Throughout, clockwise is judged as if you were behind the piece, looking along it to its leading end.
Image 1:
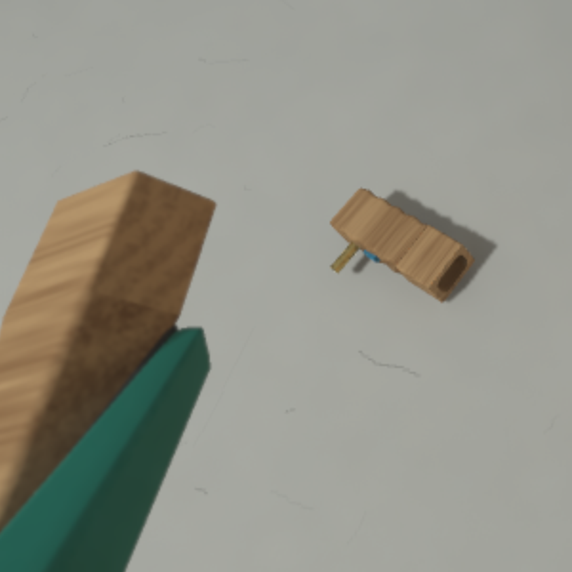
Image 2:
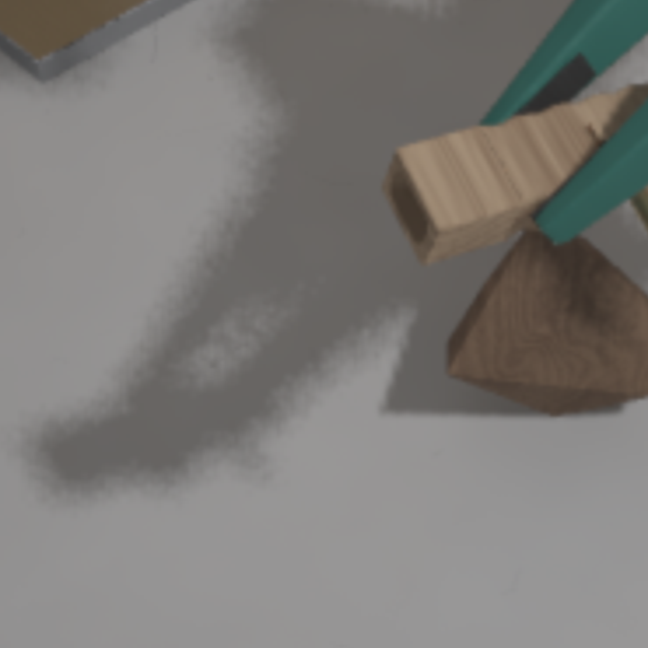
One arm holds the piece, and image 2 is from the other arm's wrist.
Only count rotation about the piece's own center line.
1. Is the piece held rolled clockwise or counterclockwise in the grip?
counterclockwise
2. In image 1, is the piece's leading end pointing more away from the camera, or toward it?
away
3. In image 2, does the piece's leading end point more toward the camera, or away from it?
toward
